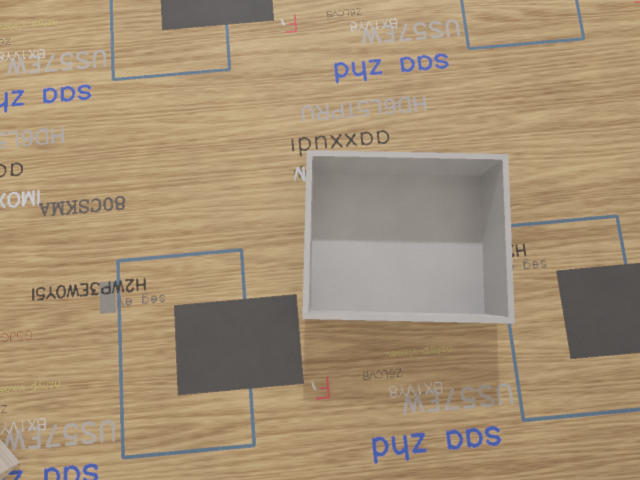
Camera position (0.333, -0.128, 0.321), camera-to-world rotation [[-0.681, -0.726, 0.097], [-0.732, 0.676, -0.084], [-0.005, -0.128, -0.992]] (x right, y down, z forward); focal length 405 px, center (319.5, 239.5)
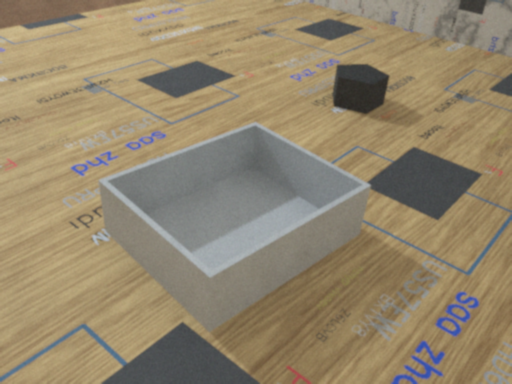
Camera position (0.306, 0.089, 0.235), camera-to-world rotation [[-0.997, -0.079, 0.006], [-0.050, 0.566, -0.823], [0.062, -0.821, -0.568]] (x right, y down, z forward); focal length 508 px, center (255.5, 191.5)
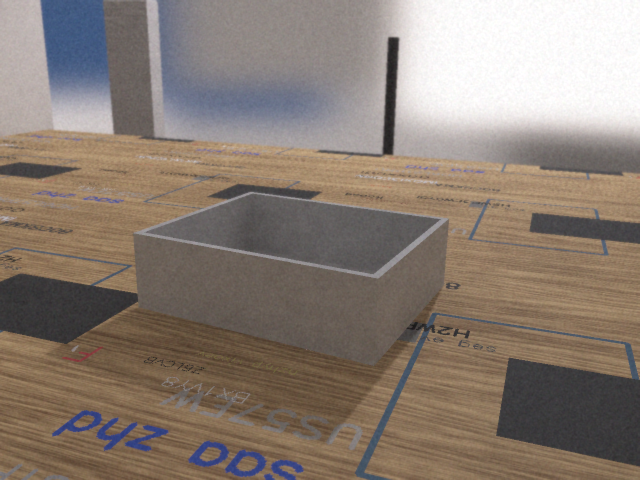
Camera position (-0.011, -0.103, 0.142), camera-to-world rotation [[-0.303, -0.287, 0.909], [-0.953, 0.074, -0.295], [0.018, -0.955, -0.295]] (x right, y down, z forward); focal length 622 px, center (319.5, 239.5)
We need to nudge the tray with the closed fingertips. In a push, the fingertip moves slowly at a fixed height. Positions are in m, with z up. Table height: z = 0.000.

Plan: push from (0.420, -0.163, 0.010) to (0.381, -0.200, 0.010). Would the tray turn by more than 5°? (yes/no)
yes
